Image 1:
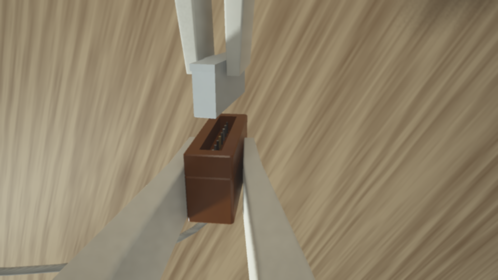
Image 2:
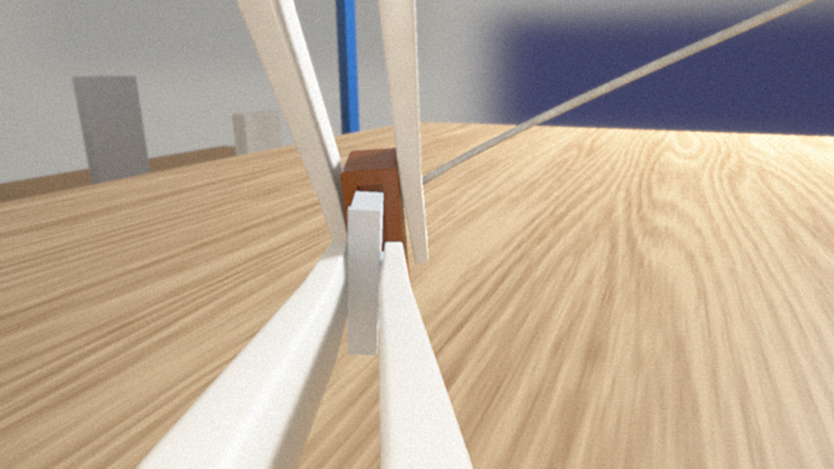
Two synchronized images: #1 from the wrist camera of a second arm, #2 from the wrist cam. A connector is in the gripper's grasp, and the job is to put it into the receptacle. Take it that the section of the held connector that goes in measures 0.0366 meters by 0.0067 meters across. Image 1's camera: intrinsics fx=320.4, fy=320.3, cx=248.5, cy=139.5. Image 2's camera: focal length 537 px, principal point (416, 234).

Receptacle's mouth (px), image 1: (220, 130)
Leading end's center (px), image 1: (223, 103)
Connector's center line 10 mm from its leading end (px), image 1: (222, 73)
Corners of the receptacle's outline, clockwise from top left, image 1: (220, 115), (236, 116), (221, 150), (199, 149)
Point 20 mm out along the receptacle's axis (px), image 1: (219, 74)
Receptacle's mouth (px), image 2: (376, 248)
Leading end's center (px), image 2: (368, 258)
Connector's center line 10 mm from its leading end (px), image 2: (365, 276)
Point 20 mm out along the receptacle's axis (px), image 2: (371, 281)
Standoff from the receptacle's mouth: 0.0105 m
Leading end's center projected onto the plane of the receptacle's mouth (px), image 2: (371, 242)
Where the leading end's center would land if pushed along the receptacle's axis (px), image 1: (223, 132)

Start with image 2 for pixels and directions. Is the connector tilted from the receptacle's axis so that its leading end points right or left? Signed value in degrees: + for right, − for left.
0

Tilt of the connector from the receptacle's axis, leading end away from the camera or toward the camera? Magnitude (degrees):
0°

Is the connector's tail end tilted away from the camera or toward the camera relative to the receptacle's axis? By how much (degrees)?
0°

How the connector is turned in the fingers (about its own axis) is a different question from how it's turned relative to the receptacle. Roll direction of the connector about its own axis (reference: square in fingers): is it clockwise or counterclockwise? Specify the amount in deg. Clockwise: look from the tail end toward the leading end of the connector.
2° clockwise

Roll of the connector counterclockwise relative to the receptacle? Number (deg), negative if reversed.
-7

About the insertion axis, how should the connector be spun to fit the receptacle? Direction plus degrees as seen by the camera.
CCW 7°

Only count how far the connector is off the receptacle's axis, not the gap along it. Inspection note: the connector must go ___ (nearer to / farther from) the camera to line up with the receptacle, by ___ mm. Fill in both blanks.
Farther from, 1.3 mm
